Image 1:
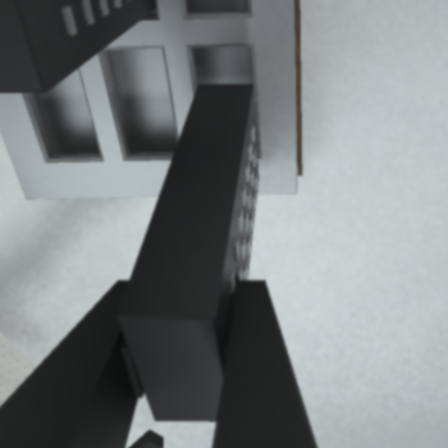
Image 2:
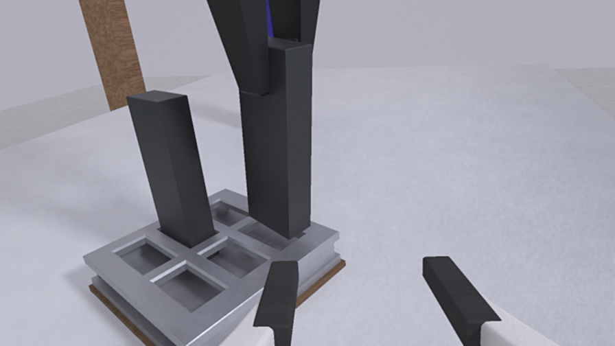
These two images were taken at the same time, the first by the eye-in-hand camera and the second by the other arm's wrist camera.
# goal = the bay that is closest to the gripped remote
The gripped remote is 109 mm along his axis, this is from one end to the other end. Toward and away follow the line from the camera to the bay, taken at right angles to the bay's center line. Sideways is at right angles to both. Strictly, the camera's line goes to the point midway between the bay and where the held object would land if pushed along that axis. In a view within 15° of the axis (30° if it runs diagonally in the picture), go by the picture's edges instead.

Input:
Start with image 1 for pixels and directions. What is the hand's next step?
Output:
Swing the gripped remote's tail end 7° nearer to the camera, pivoting on its leading end. Move the gripped remote 4.4 mm to the left and 6.1 mm nearer to the camera. Then guide it straight in.
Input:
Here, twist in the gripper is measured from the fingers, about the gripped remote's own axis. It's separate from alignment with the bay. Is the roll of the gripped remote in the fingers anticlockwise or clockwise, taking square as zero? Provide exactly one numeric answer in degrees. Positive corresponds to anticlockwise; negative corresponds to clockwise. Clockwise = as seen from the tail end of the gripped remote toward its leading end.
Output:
0
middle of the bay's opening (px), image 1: [226, 105]
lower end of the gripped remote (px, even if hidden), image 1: [230, 134]
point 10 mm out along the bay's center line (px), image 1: [223, 114]
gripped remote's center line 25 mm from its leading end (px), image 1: [223, 170]
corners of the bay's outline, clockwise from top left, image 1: [190, 48], [251, 47], [258, 155], [204, 156]
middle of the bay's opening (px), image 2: [270, 231]
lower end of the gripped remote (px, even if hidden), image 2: [279, 221]
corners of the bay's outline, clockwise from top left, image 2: [239, 230], [262, 216], [303, 233], [280, 249]
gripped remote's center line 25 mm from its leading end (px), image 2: [277, 187]
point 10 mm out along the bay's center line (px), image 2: [268, 218]
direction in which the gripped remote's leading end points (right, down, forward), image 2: [-0.01, 0.88, 0.48]
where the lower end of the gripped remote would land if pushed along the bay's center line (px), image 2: [280, 234]
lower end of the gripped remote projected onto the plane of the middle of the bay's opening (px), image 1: [233, 125]
